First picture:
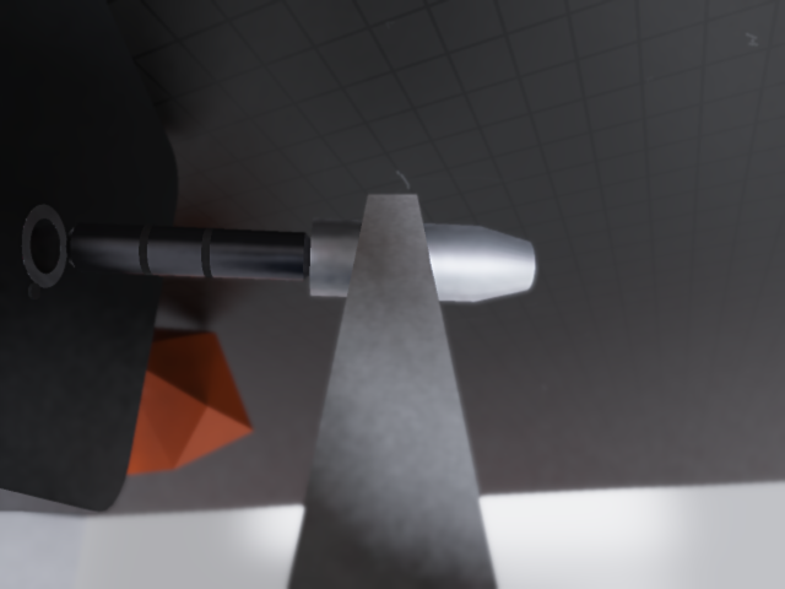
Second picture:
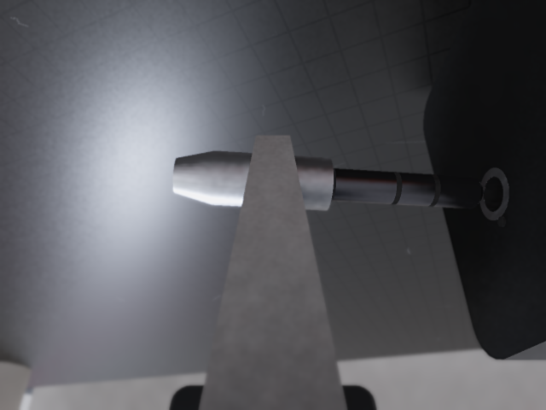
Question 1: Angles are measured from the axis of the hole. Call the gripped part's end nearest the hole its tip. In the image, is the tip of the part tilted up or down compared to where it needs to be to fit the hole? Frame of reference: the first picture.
up

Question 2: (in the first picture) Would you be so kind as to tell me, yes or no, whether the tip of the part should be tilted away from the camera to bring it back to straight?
Yes
